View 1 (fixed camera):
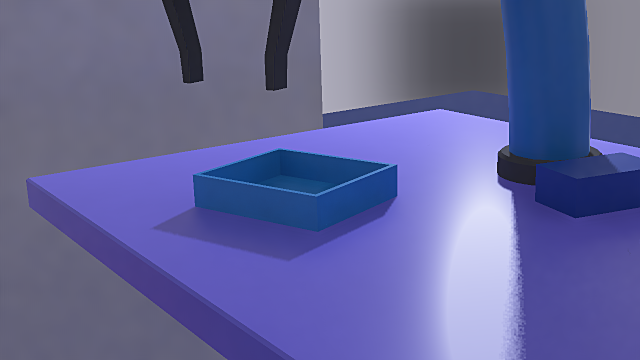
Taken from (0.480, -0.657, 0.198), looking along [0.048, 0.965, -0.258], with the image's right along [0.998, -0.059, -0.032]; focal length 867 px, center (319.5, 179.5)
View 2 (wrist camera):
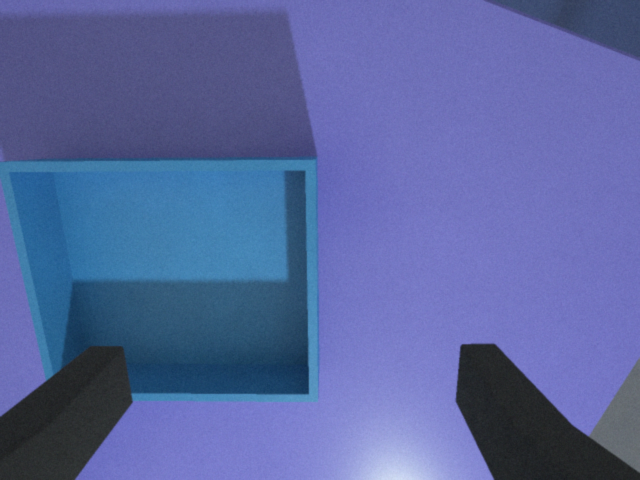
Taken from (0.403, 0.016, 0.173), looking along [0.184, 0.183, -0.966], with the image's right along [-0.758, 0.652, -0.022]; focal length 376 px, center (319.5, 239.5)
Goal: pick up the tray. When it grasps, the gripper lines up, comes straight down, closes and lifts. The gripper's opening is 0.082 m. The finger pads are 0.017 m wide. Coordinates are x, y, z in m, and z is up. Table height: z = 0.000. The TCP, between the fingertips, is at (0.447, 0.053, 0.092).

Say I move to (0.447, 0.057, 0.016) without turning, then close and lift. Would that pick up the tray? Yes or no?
Yes

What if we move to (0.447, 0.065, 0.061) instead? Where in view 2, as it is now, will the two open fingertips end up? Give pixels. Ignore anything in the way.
(200, 342) and (446, 341)

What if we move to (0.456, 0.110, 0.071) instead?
(266, 467) and (513, 468)
